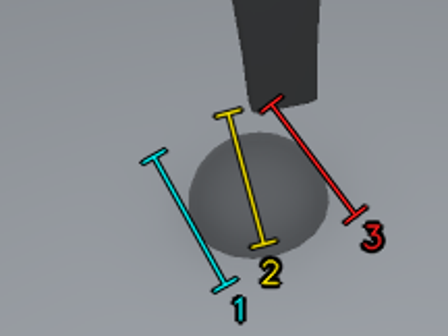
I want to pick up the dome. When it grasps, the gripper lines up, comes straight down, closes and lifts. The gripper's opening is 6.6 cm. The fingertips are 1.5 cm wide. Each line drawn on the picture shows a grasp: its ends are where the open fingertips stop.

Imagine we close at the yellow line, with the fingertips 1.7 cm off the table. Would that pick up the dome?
No.
